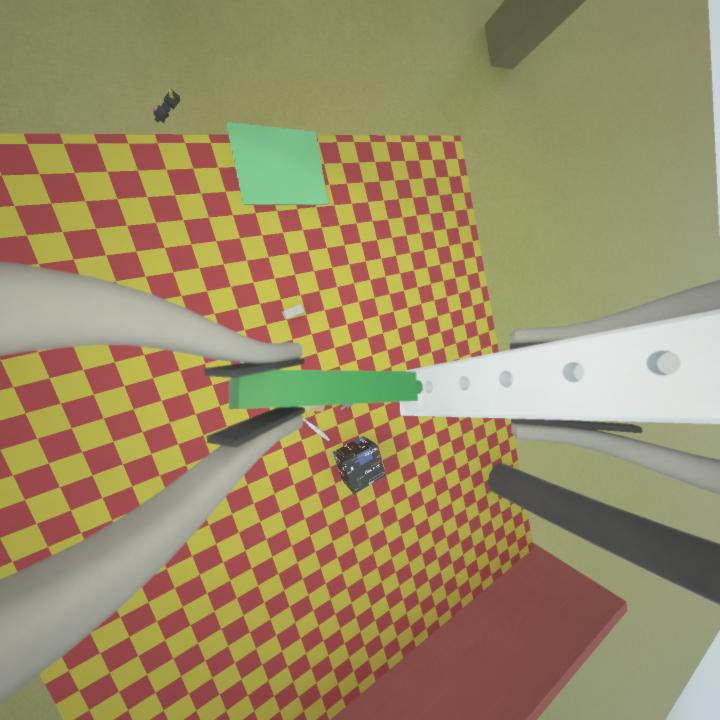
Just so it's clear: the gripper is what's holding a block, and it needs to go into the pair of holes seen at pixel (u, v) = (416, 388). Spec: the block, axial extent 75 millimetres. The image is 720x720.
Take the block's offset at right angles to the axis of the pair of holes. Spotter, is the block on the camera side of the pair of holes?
Yes

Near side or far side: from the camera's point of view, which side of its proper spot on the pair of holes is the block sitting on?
Near side

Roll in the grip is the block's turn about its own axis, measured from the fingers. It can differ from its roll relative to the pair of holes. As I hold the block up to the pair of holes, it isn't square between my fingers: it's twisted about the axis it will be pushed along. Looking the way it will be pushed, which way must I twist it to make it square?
Clockwise

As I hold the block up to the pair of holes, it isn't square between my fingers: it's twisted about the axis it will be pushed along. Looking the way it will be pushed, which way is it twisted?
Counterclockwise
